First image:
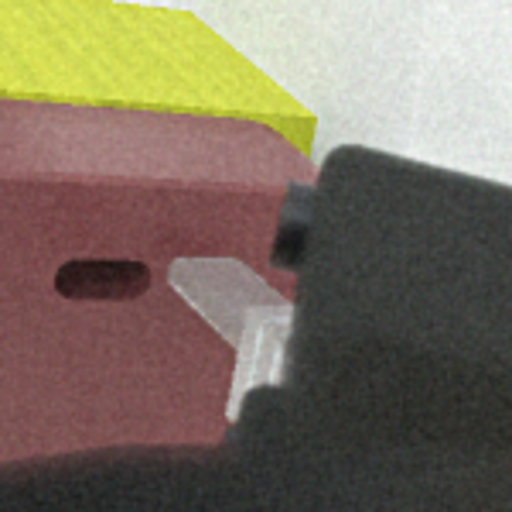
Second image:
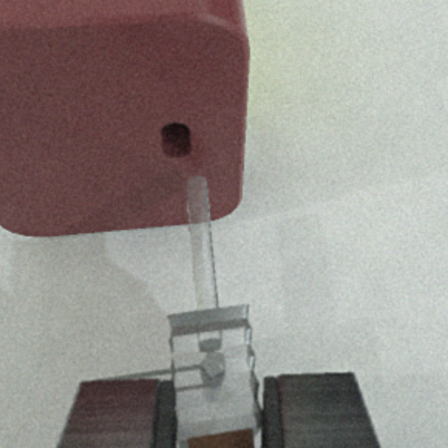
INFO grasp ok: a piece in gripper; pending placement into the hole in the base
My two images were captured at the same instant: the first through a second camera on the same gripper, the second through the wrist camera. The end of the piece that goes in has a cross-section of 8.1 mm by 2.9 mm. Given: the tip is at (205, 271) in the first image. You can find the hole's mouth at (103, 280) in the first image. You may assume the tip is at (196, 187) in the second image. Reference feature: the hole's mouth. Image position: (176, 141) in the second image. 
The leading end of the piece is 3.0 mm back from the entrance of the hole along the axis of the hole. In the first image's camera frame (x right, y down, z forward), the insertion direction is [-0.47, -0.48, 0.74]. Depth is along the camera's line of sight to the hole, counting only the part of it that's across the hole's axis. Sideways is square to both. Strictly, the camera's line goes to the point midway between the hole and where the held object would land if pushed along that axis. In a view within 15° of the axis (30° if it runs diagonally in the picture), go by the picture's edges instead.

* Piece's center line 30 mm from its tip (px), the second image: (216, 416)
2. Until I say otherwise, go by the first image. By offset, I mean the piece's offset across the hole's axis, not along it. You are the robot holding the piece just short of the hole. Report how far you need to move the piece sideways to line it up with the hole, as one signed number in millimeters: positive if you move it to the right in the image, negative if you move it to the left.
-7.8 mm
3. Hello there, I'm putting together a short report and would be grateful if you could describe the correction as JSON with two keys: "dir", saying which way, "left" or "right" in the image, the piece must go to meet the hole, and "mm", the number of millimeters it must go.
{"dir": "left", "mm": 7.8}
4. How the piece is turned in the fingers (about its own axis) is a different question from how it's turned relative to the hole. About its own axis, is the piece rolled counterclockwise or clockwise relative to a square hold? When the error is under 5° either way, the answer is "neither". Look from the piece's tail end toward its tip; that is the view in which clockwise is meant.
neither
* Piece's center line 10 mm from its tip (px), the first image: (254, 317)
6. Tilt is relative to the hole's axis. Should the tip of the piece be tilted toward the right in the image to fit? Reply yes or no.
yes
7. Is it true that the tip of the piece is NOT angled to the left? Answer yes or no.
no
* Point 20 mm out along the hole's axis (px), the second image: (181, 282)
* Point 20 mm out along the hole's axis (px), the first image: (177, 385)
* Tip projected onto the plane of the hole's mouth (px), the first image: (194, 258)
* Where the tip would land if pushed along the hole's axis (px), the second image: (195, 169)
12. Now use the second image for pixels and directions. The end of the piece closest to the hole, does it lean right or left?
It leans left.
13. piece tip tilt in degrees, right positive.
-1.7
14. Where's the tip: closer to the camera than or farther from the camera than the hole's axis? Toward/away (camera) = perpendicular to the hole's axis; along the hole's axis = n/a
Farther
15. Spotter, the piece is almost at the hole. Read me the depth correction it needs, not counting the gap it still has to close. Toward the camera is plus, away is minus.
+8.4 mm
